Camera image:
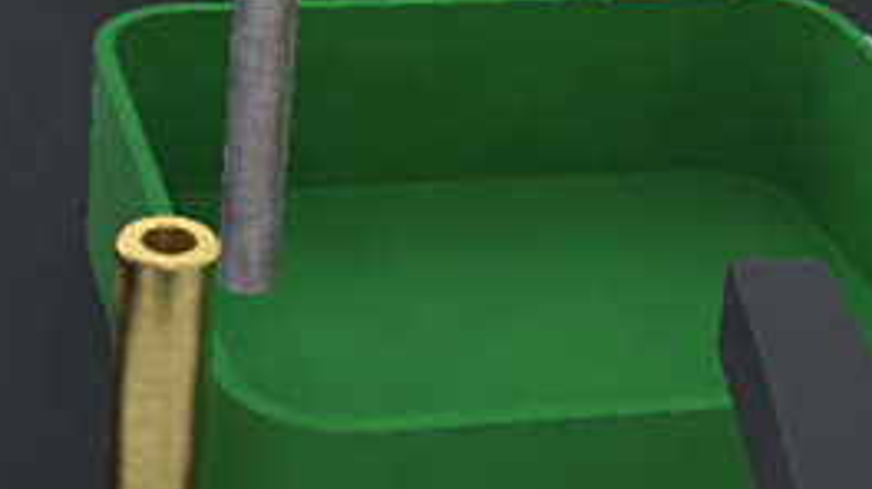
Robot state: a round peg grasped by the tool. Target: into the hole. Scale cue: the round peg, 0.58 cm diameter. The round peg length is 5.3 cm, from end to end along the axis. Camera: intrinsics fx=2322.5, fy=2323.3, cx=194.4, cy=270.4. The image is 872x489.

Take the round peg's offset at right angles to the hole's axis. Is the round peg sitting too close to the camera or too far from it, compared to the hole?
Too close
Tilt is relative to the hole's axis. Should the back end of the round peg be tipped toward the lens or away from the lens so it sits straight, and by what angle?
Toward the lens, 5°
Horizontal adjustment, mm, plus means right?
-8.1 mm
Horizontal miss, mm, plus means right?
8.1 mm
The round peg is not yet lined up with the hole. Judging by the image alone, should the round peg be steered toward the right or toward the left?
Toward the left
